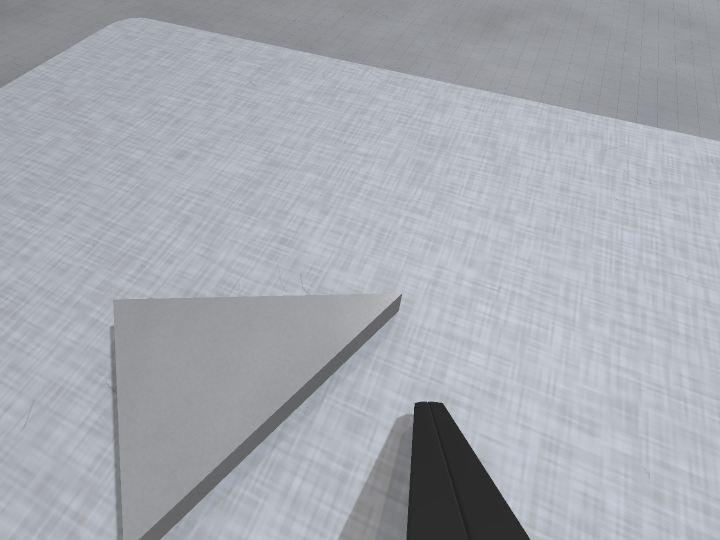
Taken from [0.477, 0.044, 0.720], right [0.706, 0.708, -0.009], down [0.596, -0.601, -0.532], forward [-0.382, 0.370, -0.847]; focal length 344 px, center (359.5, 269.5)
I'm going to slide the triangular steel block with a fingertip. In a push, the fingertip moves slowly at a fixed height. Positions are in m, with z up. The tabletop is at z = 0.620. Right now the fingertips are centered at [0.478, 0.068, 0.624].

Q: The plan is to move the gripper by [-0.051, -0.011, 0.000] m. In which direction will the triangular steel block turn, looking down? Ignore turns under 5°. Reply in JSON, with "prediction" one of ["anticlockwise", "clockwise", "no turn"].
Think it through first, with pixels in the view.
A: The push goes from [427, 411] to [276, 313].
In the view, it goes mostly left.
The center of mass is at [231, 369].
The push's line passes above the center of mass.
Pushing left, above the center of mass, turns it counterclockwise.
Answer: {"prediction": "anticlockwise"}

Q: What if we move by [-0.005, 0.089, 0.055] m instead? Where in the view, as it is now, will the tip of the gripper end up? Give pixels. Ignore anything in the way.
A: [699, 55]
